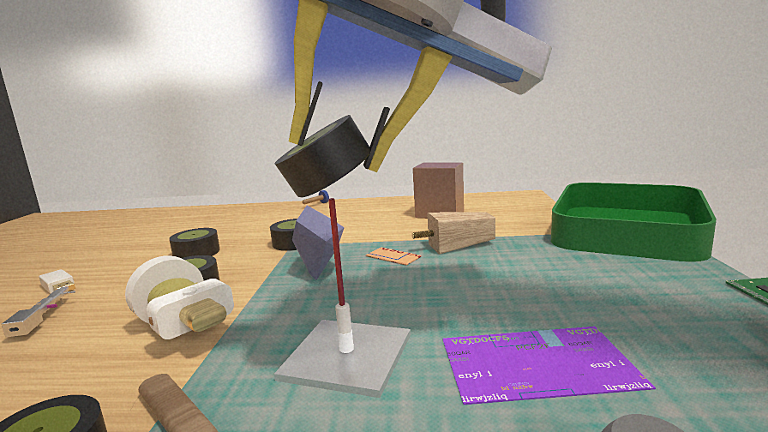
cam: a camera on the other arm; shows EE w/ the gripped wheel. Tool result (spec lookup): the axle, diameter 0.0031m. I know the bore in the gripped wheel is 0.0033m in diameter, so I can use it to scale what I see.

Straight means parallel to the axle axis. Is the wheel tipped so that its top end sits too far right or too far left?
left
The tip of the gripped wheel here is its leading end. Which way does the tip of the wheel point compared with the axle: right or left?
Right
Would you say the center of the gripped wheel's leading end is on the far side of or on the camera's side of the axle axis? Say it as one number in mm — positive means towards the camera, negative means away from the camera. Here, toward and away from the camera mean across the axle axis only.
0
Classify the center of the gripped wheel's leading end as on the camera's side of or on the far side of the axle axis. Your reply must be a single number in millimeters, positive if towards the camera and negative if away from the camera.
0
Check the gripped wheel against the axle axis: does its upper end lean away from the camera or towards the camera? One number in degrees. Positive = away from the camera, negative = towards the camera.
-1
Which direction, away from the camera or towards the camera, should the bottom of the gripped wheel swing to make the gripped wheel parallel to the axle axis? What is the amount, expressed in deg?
towards, 1°
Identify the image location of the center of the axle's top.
(331, 198)
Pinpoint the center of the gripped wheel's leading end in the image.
(334, 173)
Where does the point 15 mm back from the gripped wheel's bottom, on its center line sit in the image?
(317, 146)
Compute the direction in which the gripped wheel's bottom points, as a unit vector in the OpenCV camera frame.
[0.52, 0.80, 0.30]
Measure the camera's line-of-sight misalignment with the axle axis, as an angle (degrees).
77°
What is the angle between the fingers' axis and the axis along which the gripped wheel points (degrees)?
52°
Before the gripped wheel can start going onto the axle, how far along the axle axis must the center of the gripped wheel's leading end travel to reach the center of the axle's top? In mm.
12 mm
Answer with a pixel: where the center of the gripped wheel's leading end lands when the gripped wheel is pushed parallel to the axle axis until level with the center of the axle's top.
(337, 198)
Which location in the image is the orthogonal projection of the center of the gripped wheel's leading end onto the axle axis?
(329, 173)
